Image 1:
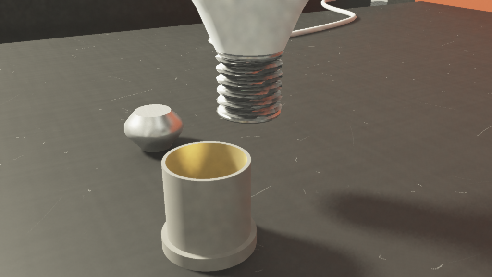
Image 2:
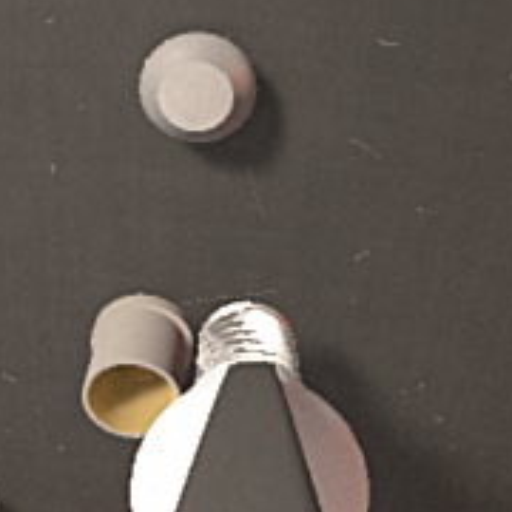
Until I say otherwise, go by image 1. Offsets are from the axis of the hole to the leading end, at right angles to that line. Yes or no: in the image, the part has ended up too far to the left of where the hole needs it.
No
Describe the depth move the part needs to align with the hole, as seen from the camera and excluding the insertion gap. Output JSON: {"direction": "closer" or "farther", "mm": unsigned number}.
{"direction": "closer", "mm": 36.9}
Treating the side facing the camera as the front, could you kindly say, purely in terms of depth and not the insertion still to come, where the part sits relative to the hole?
Behind it
